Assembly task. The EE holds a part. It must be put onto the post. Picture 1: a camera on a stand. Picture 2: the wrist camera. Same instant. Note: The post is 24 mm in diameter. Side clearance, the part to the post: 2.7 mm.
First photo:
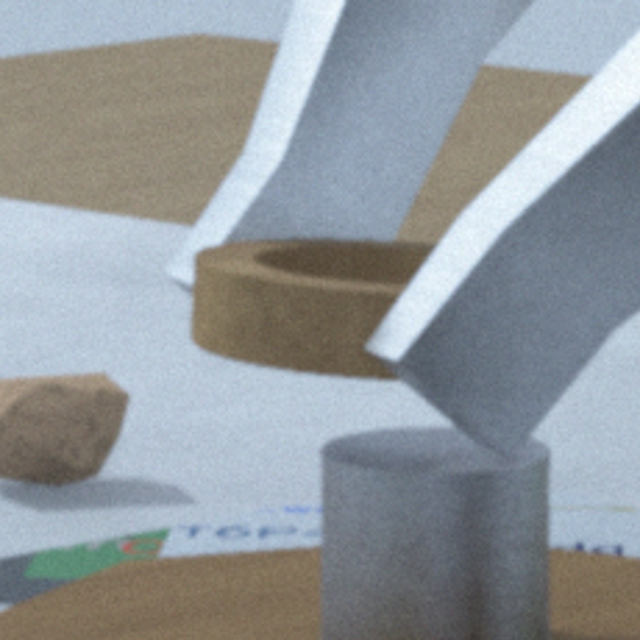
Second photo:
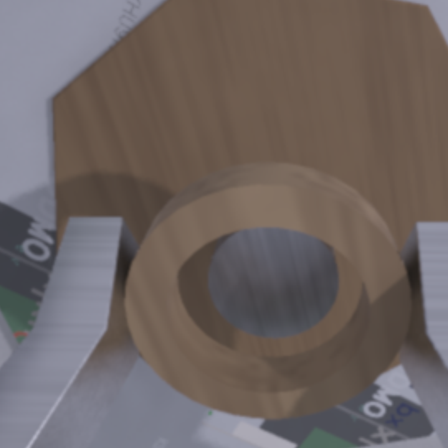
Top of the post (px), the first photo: (435,449)
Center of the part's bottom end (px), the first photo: (389,350)
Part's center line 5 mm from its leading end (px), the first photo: (392,302)
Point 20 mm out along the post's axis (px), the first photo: (435,260)
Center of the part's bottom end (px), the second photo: (270,285)
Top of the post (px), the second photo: (273,283)
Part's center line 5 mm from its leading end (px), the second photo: (269,303)
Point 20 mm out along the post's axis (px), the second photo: (270,346)
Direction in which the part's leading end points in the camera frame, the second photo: [0.00, -0.52, 0.86]
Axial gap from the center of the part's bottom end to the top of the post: 11 mm
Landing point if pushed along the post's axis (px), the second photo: (271,256)
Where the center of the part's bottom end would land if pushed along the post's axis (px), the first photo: (389,455)
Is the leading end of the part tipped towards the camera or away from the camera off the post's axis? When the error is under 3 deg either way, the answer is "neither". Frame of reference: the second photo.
Towards
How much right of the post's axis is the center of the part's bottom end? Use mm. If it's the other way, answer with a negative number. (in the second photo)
-1
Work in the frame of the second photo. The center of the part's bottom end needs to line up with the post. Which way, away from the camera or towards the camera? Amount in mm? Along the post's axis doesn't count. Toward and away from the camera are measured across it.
Away, 5 mm
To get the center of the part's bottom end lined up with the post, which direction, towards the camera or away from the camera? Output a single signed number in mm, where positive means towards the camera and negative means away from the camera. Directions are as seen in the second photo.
-5
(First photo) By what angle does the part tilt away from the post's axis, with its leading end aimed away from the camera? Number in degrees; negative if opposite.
-2
